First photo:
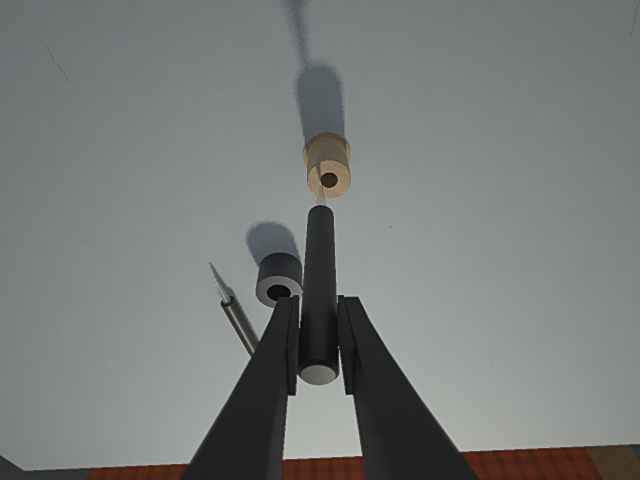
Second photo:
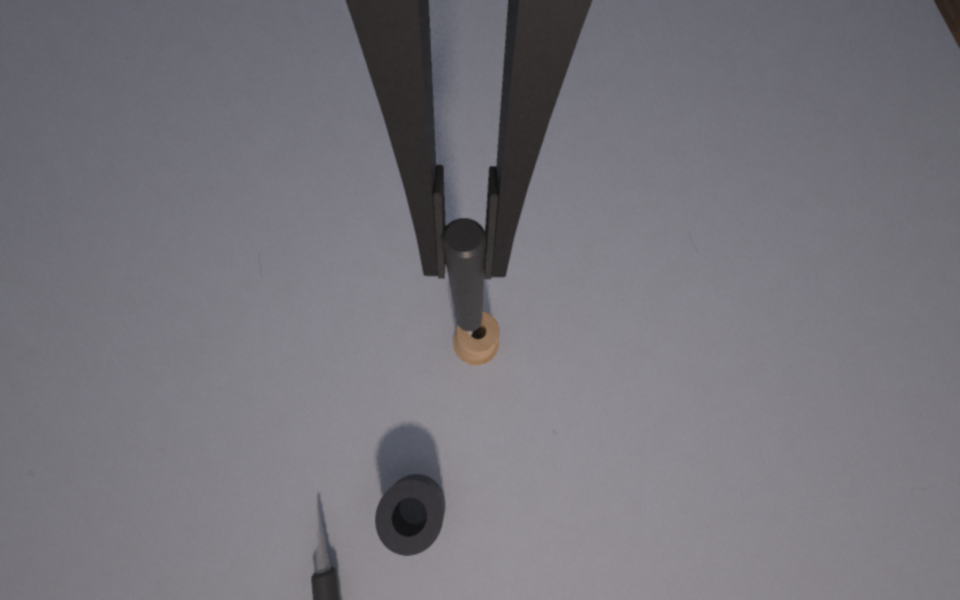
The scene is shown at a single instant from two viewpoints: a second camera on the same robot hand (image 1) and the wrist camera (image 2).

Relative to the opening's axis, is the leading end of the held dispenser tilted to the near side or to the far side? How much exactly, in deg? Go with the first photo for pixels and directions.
far side, 1 deg

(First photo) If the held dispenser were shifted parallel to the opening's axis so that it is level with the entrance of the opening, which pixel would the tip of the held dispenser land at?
[321, 183]

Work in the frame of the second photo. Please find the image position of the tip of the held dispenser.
[470, 334]

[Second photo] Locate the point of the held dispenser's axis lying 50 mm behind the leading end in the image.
[467, 298]

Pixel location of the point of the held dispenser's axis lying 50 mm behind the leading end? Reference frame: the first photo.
[320, 256]

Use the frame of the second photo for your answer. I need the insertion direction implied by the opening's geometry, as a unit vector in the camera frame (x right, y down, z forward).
[-0.04, 0.29, 0.96]

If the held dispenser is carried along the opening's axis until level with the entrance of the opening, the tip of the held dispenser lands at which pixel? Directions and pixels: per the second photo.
[470, 335]

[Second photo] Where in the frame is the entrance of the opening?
[478, 331]

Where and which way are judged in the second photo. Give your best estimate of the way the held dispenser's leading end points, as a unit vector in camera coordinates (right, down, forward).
[-0.01, 0.31, 0.95]

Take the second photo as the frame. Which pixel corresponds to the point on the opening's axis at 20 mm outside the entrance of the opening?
[479, 320]

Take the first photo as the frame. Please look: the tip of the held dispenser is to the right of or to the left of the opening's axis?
left

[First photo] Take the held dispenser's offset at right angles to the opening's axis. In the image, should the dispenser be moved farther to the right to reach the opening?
Yes

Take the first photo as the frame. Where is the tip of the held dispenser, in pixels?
[321, 185]

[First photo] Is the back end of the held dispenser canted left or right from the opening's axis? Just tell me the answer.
left

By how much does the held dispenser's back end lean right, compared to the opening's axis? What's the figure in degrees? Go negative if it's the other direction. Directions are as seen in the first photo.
-2

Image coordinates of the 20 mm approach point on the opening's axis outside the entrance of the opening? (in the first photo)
[331, 203]

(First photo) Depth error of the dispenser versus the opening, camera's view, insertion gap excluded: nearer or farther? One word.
farther

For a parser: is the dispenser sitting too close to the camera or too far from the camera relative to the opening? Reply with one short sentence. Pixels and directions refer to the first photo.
It is too far from the camera.

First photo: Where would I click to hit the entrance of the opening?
[329, 180]

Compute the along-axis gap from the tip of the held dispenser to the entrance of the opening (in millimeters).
2 mm
